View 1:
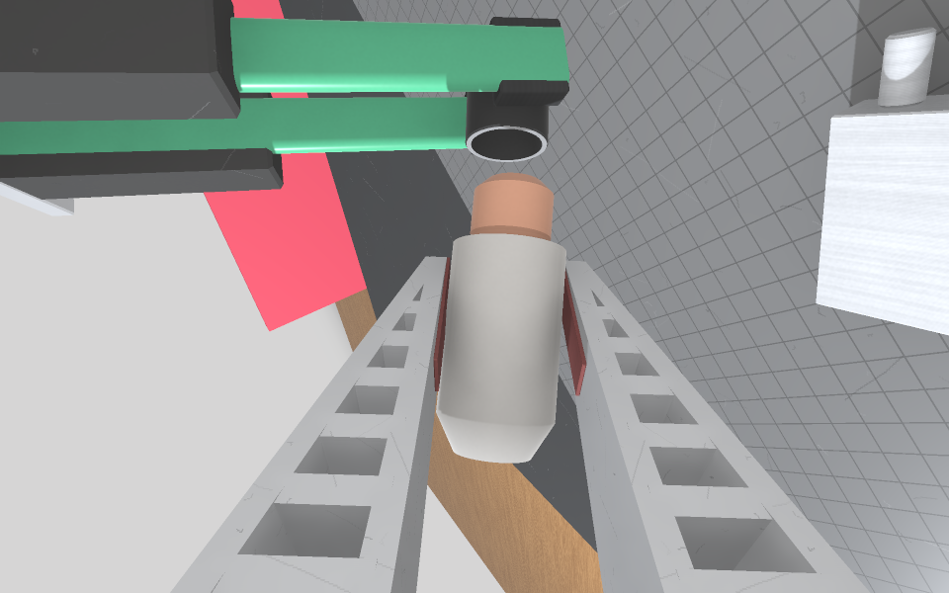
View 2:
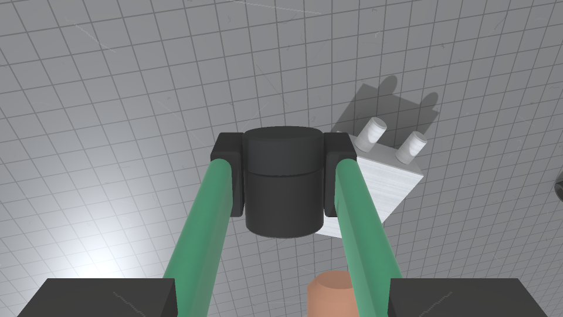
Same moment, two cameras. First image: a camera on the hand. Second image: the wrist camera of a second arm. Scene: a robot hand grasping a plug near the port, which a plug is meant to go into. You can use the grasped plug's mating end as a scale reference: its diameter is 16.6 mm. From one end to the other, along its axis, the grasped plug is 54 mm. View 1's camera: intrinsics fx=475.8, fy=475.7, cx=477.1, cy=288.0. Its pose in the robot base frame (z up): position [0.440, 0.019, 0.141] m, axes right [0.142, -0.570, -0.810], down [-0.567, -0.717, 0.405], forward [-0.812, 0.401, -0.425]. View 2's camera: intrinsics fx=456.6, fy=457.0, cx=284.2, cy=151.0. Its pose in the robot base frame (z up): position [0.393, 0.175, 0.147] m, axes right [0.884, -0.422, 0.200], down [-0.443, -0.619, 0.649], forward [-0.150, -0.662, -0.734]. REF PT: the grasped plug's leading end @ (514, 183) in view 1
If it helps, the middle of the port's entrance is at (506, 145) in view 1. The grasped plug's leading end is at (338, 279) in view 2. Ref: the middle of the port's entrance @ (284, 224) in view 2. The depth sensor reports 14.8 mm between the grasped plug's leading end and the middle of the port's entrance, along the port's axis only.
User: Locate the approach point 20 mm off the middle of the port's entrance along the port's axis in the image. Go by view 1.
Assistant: (504, 225)
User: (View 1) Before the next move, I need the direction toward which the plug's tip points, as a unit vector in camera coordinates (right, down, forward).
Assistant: [0.09, -0.99, 0.15]
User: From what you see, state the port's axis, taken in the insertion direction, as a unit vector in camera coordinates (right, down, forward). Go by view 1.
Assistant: [0.03, -0.99, 0.14]
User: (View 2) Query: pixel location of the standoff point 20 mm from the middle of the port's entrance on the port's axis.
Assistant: (286, 295)
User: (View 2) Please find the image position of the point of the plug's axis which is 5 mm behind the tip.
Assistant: (338, 297)
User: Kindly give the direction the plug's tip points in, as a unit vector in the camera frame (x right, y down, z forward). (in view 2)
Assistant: [-0.01, -0.99, -0.15]
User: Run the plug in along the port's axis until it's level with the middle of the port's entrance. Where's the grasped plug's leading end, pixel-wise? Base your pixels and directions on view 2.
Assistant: (339, 225)
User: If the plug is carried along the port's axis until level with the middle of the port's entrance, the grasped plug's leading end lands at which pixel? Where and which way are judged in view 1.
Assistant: (516, 116)
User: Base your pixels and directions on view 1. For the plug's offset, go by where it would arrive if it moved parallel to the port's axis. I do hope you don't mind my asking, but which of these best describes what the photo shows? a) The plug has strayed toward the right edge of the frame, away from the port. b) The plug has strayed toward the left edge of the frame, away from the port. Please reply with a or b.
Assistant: a
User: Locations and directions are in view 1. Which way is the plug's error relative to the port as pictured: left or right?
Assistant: Right
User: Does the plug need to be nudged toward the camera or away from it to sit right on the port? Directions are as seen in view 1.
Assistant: Away from it
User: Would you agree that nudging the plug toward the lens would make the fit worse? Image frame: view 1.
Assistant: Yes
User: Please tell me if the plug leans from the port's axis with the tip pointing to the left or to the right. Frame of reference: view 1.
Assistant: Right
